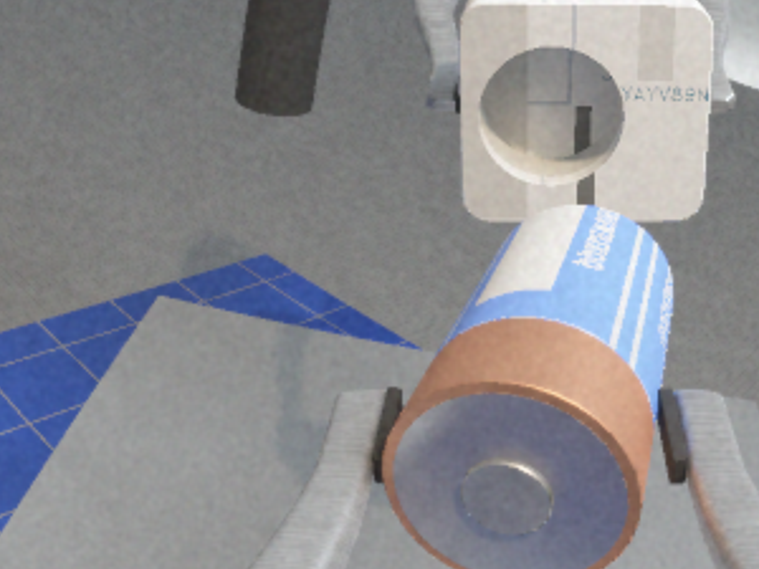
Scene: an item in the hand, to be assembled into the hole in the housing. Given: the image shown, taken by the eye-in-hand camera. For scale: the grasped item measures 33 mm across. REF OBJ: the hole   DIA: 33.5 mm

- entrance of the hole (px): [551, 117]
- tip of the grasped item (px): [581, 289]
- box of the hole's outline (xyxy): [478, 47, 624, 184]
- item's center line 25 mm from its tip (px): [558, 356]
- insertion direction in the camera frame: [-0.01, -0.31, 0.95]
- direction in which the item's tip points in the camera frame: [0.19, -0.25, 0.95]
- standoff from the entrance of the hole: 55 mm
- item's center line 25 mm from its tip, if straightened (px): [589, 366]
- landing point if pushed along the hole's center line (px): [570, 175]
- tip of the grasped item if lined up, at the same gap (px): [557, 219]
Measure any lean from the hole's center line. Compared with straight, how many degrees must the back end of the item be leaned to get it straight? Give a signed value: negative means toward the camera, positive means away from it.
+5°
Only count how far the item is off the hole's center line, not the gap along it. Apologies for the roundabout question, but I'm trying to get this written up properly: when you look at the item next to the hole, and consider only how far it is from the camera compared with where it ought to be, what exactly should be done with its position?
Move it closer to the camera
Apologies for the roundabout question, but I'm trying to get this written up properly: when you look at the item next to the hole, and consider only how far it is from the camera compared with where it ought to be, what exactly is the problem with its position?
It's too far from the camera
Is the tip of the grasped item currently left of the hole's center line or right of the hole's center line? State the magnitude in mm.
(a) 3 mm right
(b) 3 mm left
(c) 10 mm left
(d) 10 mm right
a
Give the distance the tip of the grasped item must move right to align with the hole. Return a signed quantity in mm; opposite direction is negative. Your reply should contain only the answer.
-3
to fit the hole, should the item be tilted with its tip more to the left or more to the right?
left
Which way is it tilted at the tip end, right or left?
right
